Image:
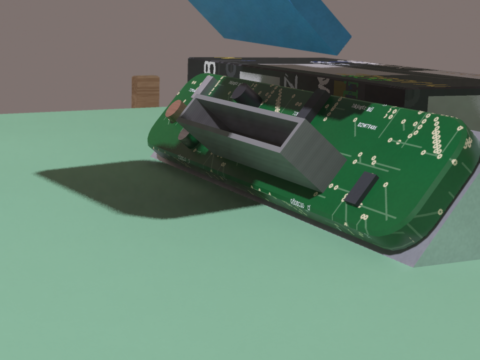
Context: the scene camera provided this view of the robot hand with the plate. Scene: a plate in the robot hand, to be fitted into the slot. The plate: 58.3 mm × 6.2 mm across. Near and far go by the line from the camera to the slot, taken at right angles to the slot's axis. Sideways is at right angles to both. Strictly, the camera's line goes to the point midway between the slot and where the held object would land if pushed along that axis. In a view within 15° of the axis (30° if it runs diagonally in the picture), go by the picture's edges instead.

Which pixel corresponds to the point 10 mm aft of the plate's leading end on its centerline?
(259, 12)
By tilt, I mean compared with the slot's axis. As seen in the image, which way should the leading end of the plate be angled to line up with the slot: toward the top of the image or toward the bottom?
top
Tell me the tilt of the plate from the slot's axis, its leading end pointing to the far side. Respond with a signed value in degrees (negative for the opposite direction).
2
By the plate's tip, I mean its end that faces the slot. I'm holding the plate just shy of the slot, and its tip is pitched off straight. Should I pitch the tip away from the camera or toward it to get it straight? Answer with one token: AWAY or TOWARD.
TOWARD
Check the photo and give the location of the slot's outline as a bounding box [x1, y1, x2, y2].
[180, 97, 298, 147]
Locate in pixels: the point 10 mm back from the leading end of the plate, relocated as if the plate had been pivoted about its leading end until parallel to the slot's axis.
(258, 13)
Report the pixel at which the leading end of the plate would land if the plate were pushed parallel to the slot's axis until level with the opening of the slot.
(288, 43)
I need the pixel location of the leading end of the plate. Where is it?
(282, 37)
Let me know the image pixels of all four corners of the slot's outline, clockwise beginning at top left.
(195, 97), (298, 122), (280, 147), (180, 117)
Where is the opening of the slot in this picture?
(233, 119)
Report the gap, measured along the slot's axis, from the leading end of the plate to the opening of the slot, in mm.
2.5
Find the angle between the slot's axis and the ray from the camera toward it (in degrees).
65
